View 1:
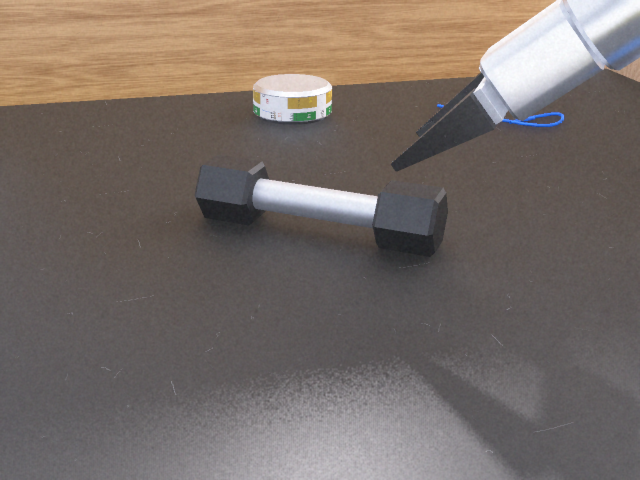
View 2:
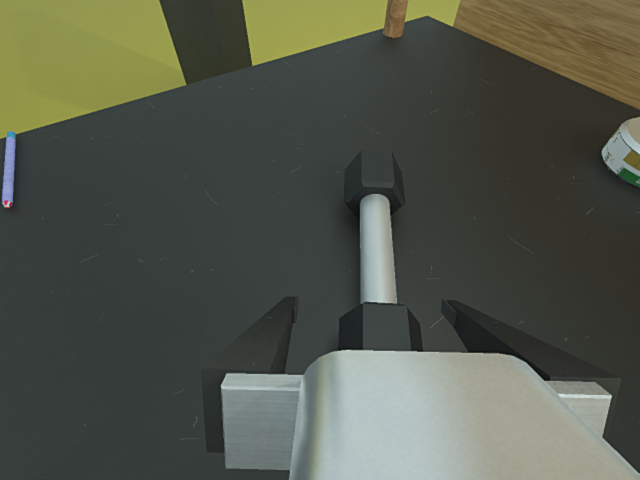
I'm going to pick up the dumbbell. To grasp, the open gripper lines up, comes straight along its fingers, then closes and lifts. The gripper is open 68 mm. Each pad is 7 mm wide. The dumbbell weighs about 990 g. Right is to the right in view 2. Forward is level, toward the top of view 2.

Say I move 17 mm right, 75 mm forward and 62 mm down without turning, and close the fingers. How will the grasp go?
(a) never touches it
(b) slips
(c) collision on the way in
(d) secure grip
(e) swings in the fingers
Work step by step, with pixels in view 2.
Open fingertips: (328, 250) and (418, 252)
Their height above the table: 17 mm
Way in: clear.
The fingers overlap it by 31 mm from their tips.
Width at the pads: 24 mm
Once gripped, the pads press on it head-on.
Weight: about 990 g
Center of mass: (376, 253)
The pads can hold that.
Answer: d

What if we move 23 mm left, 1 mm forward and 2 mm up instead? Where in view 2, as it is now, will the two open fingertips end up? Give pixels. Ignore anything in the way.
(249, 297) and (393, 300)

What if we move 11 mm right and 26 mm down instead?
(321, 324) and (448, 327)

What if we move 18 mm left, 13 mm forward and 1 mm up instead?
(263, 277) and (400, 280)

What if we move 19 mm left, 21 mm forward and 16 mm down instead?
(267, 280) and (390, 283)
